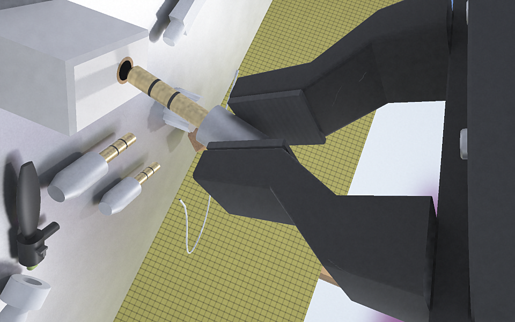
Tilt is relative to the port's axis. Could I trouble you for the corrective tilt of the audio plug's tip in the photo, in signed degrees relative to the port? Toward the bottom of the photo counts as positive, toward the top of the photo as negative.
+12°

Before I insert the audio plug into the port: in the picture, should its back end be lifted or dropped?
Lifted

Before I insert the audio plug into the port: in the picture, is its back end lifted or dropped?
Dropped
